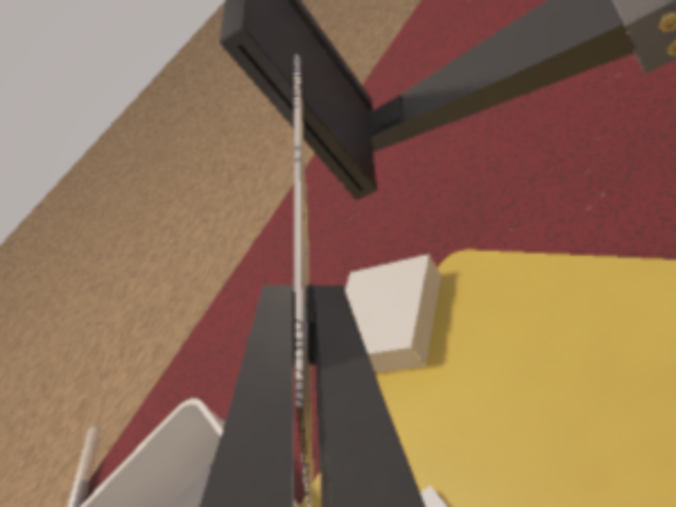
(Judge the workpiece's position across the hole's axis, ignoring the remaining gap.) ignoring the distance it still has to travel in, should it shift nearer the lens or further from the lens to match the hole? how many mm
nearer the lens, 6.4 mm

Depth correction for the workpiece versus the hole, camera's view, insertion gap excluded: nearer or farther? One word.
nearer

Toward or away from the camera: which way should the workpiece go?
Toward the camera

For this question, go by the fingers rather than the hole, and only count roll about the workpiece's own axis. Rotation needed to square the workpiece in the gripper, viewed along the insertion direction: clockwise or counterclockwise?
Clockwise

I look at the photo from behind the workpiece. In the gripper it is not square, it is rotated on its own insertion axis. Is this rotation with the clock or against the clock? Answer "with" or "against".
against

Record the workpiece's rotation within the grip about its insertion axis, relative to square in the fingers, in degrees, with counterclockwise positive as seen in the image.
+3°

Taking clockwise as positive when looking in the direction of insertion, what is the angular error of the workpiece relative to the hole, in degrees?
32°

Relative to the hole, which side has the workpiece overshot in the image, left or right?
Left

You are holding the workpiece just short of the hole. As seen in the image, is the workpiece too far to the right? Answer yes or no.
No

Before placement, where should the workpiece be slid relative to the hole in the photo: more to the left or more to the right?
It should be slid more to the right.
